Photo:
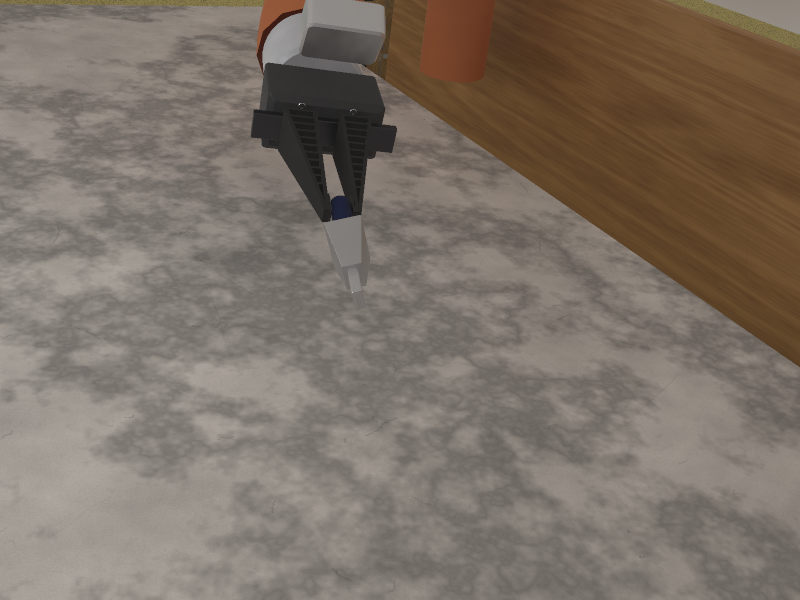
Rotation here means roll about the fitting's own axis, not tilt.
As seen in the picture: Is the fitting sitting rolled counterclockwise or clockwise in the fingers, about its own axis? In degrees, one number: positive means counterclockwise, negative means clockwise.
21
